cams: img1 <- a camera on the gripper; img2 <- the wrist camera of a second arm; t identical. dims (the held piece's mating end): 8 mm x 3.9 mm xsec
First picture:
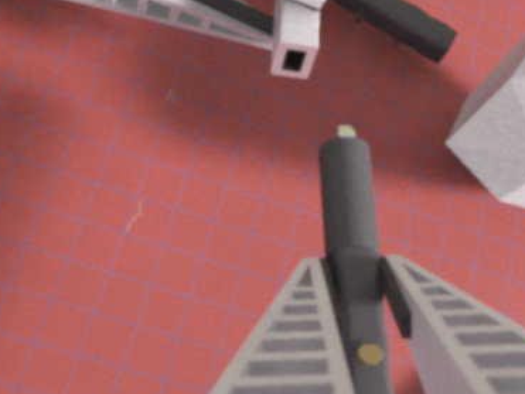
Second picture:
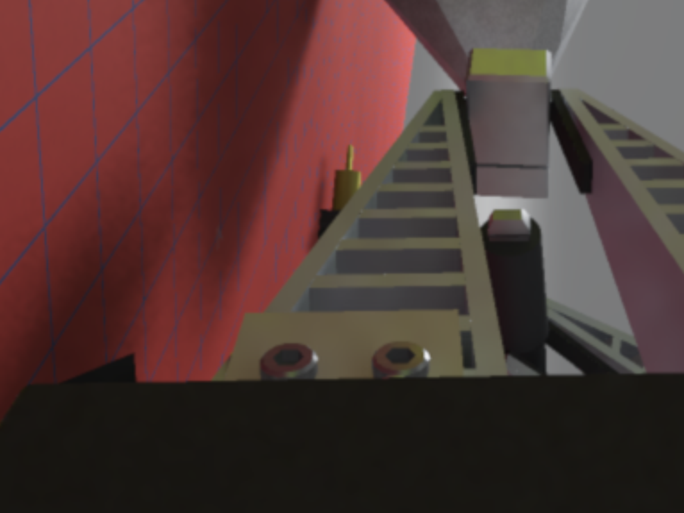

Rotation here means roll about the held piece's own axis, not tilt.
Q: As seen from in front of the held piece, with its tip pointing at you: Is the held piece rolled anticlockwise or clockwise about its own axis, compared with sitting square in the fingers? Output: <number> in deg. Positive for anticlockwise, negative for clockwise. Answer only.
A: 10
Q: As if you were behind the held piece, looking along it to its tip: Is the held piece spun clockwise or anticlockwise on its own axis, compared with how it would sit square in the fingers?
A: Clockwise
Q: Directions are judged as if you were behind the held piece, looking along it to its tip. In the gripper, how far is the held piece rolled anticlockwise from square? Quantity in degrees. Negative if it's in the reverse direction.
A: -10
